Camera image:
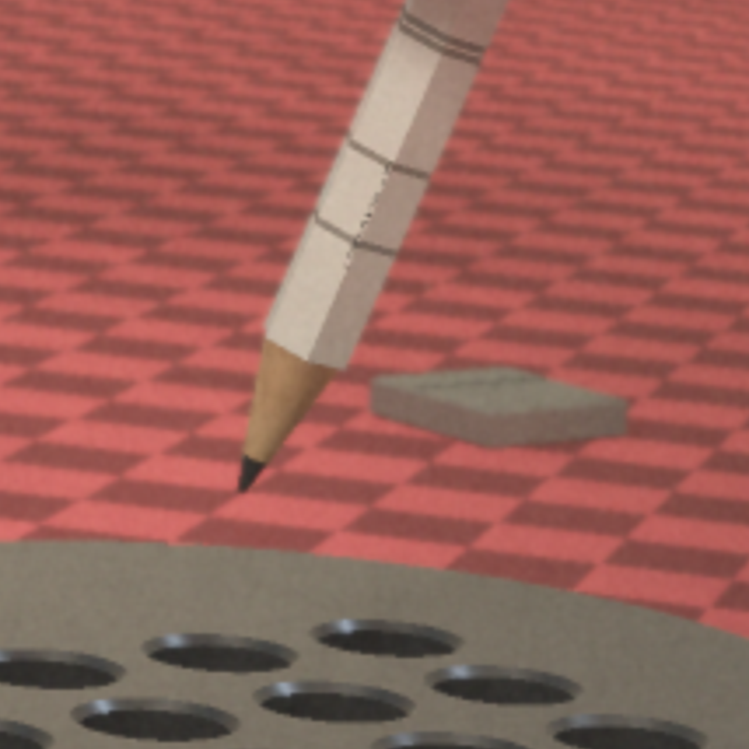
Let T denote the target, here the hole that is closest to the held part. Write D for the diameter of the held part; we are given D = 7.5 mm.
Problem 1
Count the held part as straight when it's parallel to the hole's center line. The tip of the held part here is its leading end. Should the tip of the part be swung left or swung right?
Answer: It should be swung right.
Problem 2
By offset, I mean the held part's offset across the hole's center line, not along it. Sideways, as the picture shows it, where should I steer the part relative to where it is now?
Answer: Further left
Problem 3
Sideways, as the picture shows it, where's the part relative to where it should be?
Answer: Too far right
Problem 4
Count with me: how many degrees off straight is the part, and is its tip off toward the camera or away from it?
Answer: 5.1 degrees, away from the camera.
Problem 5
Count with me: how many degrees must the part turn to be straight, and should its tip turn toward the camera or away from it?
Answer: 5.1 degrees, toward the camera.
